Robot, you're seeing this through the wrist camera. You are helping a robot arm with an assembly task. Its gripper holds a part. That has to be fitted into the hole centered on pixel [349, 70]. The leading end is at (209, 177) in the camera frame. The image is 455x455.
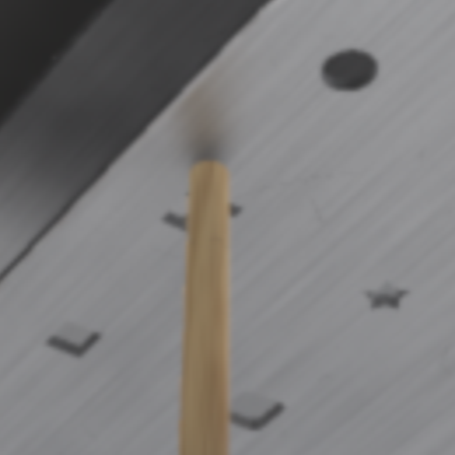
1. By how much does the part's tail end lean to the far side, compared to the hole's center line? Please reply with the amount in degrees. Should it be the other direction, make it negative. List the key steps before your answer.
If it were straight, the part would be seen about 47° from end-on
It's seen about 33° from end-on
Its tail end leans 47 - 33 = 14° to the near side, so its leading end points to the far side
So: -14

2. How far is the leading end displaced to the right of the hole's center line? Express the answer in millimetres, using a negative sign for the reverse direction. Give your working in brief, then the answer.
Leading end at (209, 177), hole at (349, 70)
Gap along the axis ≈ 1.7 mm
Pushed straight in, it lands at (208, 165)
Its miss has a component of 151.9 px left
Scale that way ≈ 10.09 px/mm
Offset = 151.9 / 10.09 = 15.1 mm
So: -15.1

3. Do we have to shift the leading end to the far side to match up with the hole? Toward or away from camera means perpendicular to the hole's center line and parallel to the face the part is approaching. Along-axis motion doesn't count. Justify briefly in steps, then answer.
Leading end at (209, 177), hole at (349, 70)
Gap along the axis ≈ 1.7 mm
Pushed straight in, it lands at (208, 165)
Its miss has a component of 77.7 px to the far side
Scale that way ≈ 7.05 px/mm
Offset = 77.7 / 7.05 = 11.0 mm
So: no
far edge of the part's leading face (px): (211, 194)
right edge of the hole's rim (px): (378, 67)
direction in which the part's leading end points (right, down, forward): [0.08, -0.43, 0.90]
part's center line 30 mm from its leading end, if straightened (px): (230, 430)
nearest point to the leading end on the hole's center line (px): (351, 83)
